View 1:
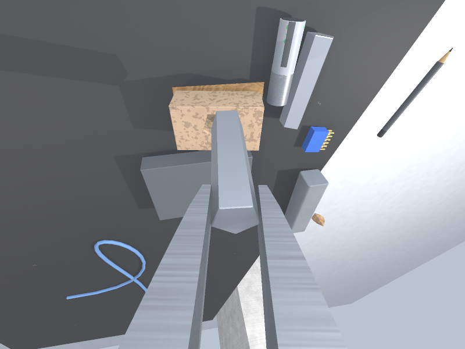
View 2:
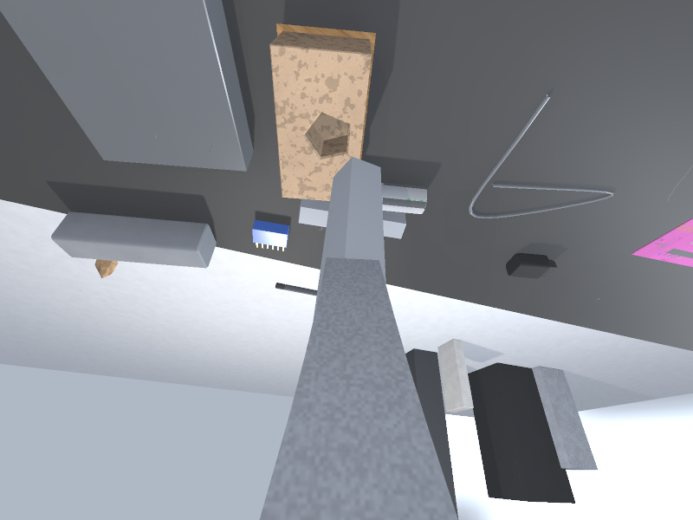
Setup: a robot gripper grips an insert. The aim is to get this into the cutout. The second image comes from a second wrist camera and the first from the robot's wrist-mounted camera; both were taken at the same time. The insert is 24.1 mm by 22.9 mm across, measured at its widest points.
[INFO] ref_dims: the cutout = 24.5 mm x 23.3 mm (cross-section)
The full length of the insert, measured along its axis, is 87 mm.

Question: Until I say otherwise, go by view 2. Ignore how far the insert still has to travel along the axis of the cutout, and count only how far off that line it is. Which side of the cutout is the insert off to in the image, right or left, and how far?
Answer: Right, 17.2 mm
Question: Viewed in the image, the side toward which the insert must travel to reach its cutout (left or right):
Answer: Left
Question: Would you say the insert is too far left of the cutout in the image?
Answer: No
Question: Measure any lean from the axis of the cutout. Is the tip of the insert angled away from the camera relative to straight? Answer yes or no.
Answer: no
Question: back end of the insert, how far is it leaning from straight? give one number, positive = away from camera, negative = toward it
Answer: +3°
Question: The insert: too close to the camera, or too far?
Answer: Too far
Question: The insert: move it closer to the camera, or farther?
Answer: Closer
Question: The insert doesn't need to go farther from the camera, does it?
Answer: No, it doesn't.
